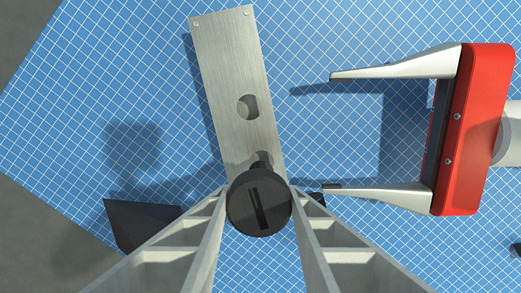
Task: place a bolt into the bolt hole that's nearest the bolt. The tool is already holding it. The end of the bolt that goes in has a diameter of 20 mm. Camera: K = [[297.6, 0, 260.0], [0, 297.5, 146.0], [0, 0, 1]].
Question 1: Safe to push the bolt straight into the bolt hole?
Not yet. Shift the bolt 0.6 mm right and 0.7 mm towards the camera. Then guide it straight in.
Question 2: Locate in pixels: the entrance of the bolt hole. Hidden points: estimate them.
(261, 162)
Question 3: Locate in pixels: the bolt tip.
(261, 171)
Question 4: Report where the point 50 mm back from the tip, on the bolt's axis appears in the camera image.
(259, 197)
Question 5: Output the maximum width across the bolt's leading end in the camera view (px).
23 px
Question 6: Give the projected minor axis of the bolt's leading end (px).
22 px
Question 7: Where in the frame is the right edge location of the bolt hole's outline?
(274, 161)
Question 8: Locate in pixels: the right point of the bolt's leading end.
(272, 171)
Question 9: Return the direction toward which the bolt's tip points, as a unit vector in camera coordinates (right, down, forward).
[0.02, -0.23, 0.97]
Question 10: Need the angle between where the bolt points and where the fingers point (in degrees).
2°
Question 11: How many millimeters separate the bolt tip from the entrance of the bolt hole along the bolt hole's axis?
Unclear from this far: probably 9 to 36 mm. A closer look would settle it.
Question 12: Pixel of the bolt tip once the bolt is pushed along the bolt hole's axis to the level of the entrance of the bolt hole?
(260, 163)
